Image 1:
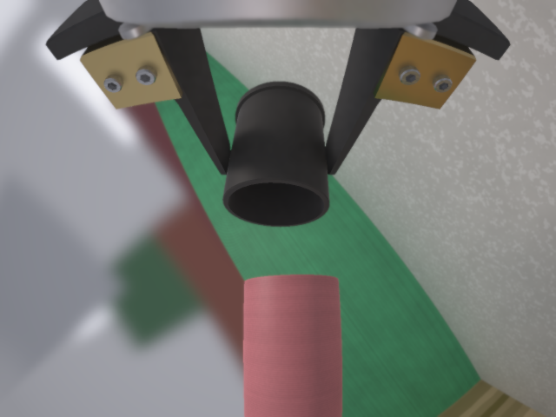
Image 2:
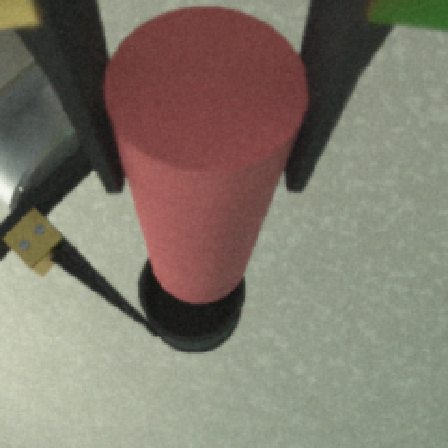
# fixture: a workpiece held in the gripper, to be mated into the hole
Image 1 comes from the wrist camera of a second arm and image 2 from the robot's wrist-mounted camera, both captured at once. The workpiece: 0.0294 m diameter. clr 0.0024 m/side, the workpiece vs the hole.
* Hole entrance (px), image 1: (275, 207)
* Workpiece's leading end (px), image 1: (291, 282)
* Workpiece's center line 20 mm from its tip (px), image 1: (292, 345)
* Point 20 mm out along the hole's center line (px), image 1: (273, 263)
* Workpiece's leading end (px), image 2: (199, 255)
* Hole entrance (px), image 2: (191, 288)
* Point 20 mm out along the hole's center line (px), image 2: (189, 276)
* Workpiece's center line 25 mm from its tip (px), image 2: (200, 228)
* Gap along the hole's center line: 26.5 mm
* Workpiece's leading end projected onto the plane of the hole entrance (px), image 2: (200, 273)
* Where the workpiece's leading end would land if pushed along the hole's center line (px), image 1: (292, 206)
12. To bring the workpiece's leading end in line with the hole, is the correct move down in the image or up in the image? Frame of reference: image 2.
Down
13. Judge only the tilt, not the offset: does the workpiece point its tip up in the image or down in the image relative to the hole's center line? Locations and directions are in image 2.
Down
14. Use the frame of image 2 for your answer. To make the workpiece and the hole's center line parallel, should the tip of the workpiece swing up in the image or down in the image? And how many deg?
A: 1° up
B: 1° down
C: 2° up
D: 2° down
C
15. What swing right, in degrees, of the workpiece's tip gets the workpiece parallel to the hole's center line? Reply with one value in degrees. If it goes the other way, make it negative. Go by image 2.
1
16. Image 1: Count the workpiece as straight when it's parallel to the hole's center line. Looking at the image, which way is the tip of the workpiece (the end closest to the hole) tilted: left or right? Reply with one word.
left
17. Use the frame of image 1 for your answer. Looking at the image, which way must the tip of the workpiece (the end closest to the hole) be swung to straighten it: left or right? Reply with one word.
right
